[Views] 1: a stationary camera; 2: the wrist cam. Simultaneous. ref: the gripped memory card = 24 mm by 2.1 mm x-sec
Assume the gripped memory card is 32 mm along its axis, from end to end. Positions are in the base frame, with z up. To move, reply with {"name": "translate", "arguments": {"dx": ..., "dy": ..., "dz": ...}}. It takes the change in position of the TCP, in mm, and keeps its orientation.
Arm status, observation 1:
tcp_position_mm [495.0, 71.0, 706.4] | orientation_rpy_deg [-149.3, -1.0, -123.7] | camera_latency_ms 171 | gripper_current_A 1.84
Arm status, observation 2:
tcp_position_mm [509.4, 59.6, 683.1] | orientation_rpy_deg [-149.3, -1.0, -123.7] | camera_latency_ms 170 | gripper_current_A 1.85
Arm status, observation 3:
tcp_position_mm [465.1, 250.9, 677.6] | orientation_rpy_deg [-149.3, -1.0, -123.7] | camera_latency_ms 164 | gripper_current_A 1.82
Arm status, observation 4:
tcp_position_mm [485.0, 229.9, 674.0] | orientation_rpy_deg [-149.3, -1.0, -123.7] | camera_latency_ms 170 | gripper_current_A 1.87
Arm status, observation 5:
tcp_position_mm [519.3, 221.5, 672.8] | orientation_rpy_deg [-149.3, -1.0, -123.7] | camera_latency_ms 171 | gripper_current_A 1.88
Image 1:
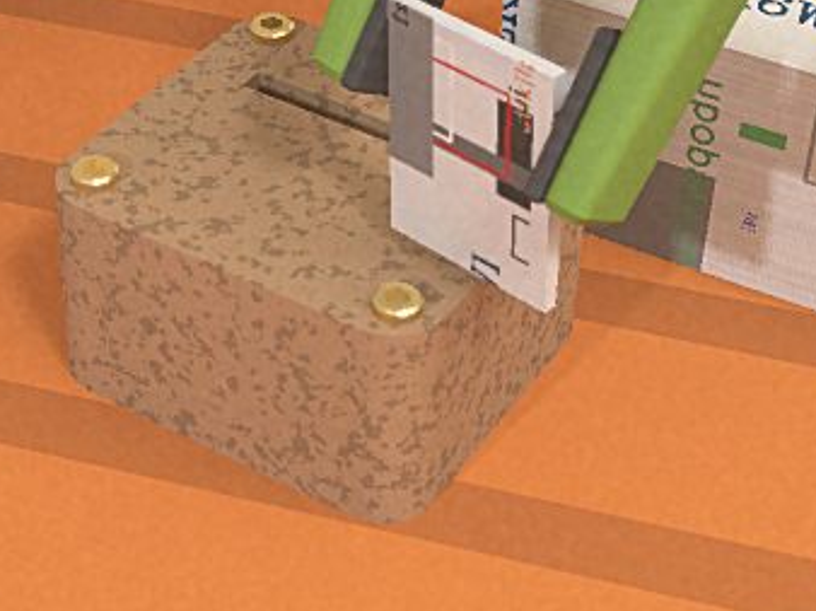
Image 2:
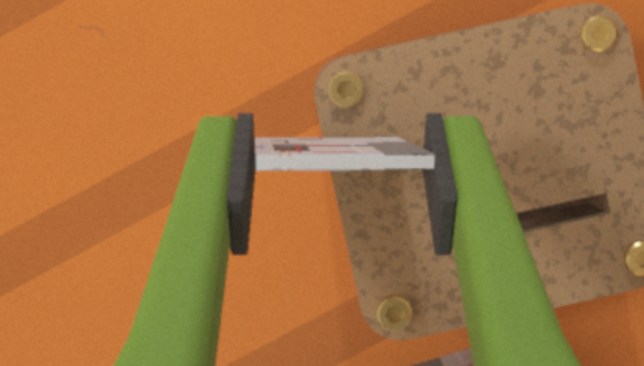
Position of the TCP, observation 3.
[465.1, 250.9, 677.6]
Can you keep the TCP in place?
{"name": "translate", "arguments": {"dx": 0.0, "dy": 0.0, "dz": 0.0}}
